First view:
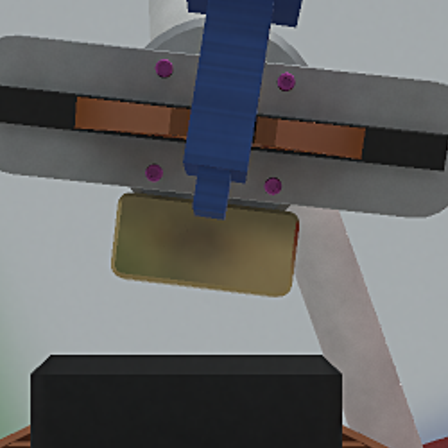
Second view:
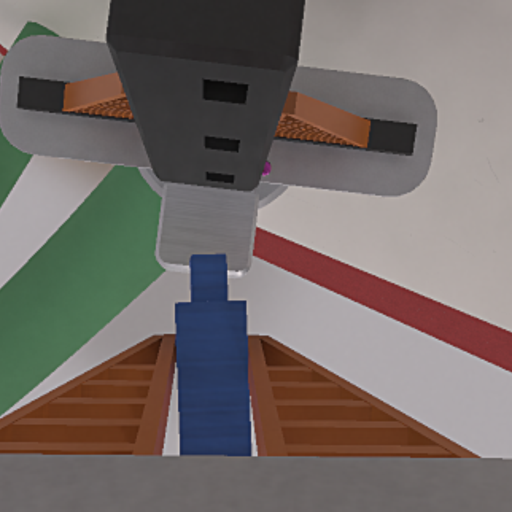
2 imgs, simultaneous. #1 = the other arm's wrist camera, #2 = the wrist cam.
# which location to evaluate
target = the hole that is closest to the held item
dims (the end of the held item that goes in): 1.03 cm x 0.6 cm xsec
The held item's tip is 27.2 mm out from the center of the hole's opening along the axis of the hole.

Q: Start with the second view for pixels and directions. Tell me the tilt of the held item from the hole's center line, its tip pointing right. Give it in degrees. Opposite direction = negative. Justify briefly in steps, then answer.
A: Tip at x=207, y=255
30 mm back along its center line: x=213, y=431
If it were straight, that would be at x=186, y=431
The difference has a component of 27.6 px right
At about 5.89 px/mm, that's 27.6 / 5.89 = 4.7 mm
Its rear end leans asin(4.7 / 30) = 9° that way, so its tip points left
Answer: -9

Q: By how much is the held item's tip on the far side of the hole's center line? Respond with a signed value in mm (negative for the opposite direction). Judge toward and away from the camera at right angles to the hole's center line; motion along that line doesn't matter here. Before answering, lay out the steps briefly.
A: The second view: tip at x=207, y=255, hole at x=224, y=92
The first view: tip at x=208, y=214, hole at x=206, y=359
Let g be the gap along the axis, d the offset away from the second view's camera, and s the offset to the right in the second view
s ≈ 0.4 mm
In the second view it looks 27.4 mm out along the axis: 0.96 g + 0.28 d = 27.4
In the first view it looks 27.2 mm out along the axis: 1.0 g = 27.2
Solving: g = 27.2 mm, d = 4.6 mm
Answer: +4.6

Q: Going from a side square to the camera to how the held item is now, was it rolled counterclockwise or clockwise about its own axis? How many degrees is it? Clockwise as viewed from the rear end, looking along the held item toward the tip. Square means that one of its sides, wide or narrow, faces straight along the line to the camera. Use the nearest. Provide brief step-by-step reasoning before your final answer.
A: Across its tip, its midline runs from x=190, y=256 to x=223, y=255
Square to the camera, that would run from x=190, y=256 to x=224, y=255
So it's rolled about 2° clockwise
Answer: 2° clockwise
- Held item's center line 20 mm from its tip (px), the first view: x=225, y=108
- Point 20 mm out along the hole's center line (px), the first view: x=206, y=255
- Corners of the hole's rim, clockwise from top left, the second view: x=202, y=78, x=248, y=84, x=245, y=104, x=203, y=99
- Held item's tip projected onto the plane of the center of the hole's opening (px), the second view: x=226, y=100
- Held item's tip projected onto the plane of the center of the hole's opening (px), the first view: x=208, y=359

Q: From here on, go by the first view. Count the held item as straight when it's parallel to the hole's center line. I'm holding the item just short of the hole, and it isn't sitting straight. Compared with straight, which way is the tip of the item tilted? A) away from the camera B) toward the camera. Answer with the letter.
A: A

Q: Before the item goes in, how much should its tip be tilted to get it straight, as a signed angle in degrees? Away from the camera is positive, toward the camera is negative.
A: -2°
